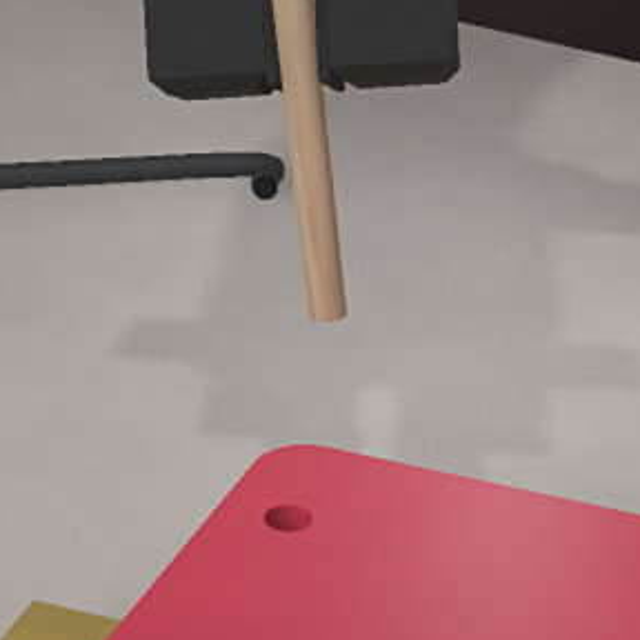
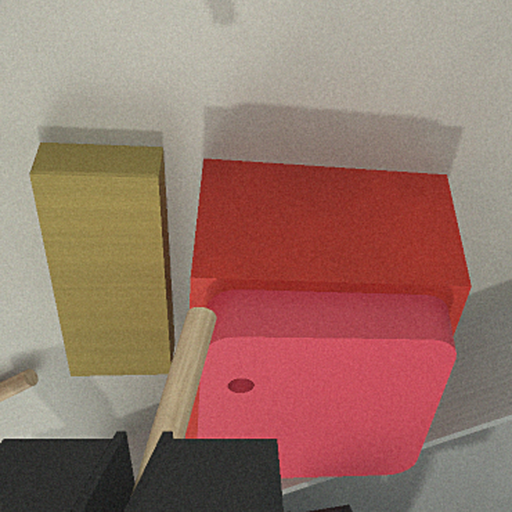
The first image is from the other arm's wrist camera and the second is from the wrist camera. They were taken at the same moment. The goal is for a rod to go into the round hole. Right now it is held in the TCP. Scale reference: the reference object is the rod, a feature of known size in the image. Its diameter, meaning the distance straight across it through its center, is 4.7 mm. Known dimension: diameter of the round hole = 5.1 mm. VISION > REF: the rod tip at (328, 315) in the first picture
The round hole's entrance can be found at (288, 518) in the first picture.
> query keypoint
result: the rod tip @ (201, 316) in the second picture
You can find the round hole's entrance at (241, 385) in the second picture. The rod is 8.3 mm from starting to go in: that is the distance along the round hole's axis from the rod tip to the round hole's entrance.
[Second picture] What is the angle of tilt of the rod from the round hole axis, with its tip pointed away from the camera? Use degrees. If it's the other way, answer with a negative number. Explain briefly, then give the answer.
Tip at (201, 316)
10 mm back along its center line: (186, 368)
If it were straight, that would be at (196, 369)
The difference has a component of 0.1 px toward the camera
At about 3.86 px/mm, that's 0.1 / 3.86 = 0.0 mm
Its rear end leans asin(0.0 / 10) = 0° that way
Final answer: 0

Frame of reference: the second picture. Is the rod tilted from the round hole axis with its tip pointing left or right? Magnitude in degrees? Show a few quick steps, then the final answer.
Tip at (201, 316)
10 mm back along its center line: (186, 368)
If it were straight, that would be at (196, 369)
The difference has a component of 10.2 px left
At about 6.86 px/mm, that's 10.2 / 6.86 = 1.5 mm
Its rear end leans asin(1.5 / 10) = 9° that way, so its tip points right
Final answer: Right, 9°

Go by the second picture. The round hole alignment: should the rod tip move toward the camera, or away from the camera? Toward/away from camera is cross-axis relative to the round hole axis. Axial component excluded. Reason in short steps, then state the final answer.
The second picture: tip at (201, 316), round hole at (241, 385)
The first picture: tip at (328, 315), round hole at (288, 518)
Let g be the gap along the axis, d the offset away from the second picture's camera, and s the offset to the right in the second picture
s ≈ -7.5 mm
In the second picture it looks -10.9 mm out along the axis: 0.83 g + 0.55 d + 0.01 s = -10.9
In the first picture it looks 24.5 mm out along the axis: 0.84 g - 0.5 d - 0.19 s = 24.5
Solving: g = 8.3 mm, d = -32.2 mm
Final answer: Away

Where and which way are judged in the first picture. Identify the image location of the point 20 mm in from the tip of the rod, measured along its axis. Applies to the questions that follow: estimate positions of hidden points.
(310, 157)

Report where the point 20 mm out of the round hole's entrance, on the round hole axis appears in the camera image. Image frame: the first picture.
(293, 345)

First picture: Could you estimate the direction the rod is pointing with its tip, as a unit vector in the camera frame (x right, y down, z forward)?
[0.10, 0.94, 0.34]

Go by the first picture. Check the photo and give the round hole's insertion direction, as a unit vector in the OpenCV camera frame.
[-0.04, 0.92, 0.39]

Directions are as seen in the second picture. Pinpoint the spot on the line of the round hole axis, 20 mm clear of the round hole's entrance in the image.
(236, 482)

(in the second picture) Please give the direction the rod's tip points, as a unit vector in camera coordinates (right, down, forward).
[0.00, -0.64, 0.76]

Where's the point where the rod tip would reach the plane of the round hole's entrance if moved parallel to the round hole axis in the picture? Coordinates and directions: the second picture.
(205, 277)

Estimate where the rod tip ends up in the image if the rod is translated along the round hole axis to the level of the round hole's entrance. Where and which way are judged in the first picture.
(325, 375)

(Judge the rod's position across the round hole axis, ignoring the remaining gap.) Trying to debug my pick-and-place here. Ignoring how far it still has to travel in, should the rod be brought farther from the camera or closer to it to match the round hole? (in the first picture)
Closer

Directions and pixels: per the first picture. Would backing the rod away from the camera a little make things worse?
Yes
